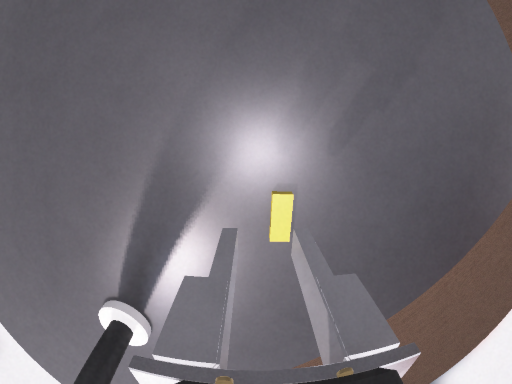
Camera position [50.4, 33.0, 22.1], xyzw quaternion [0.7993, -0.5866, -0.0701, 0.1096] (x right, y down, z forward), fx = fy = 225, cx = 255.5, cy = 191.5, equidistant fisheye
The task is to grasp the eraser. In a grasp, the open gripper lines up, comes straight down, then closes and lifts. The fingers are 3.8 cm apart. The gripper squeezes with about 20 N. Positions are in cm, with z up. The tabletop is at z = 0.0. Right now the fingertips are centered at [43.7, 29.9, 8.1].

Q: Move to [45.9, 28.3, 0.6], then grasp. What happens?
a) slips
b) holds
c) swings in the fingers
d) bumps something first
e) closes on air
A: b

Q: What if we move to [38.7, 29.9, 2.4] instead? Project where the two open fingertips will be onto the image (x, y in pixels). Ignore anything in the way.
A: [228, 256] and [265, 256]

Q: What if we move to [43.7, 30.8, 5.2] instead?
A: [229, 222] and [276, 222]

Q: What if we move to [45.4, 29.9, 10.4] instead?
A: [244, 233] and [308, 233]

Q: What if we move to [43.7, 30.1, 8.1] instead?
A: [235, 240] and [289, 240]
